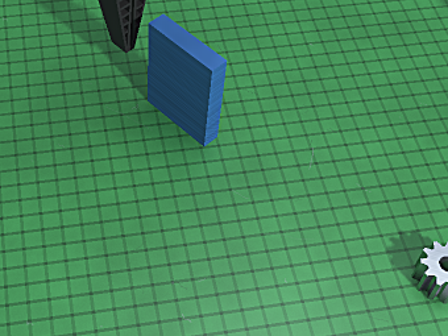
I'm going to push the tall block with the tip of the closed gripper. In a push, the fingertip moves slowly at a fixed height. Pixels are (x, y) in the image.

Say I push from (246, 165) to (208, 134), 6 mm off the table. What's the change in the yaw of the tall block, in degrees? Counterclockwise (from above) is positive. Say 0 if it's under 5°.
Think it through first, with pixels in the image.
In the image, it goes mostly left.
The center of mass is at (184, 82). Projected to the push's height, it's at (182, 113).
The push's line passes through the center of mass.
Pushing left, through the center of mass, slides it with almost no turn.
Answer: 0
